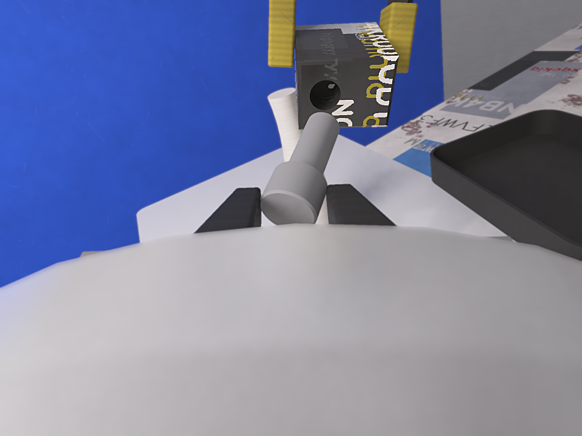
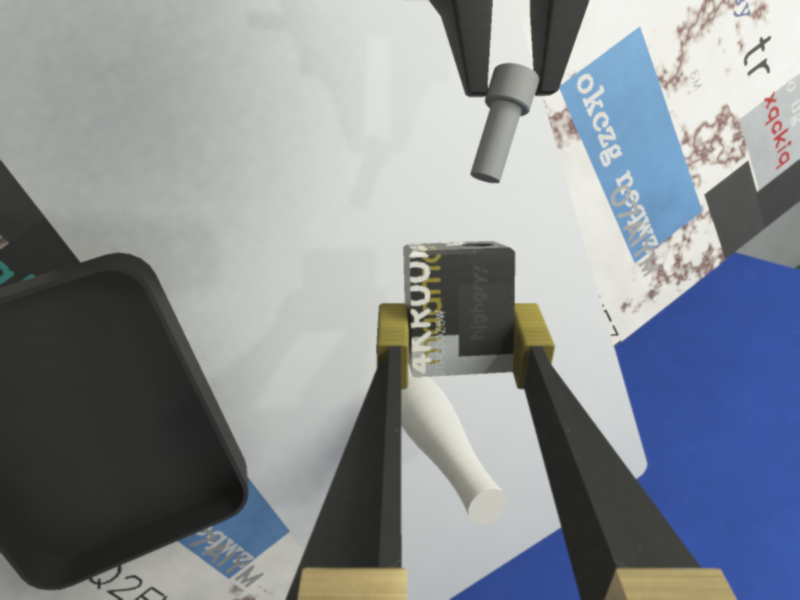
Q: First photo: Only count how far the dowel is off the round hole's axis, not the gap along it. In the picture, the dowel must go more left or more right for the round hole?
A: More right
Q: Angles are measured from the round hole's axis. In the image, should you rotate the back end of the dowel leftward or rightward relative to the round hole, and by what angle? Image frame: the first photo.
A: Rightward, 21°
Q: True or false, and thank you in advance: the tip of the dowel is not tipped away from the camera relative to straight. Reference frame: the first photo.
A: True
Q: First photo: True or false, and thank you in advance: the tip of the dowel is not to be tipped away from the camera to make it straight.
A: False
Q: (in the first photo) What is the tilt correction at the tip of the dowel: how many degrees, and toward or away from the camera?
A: 5° away from the camera
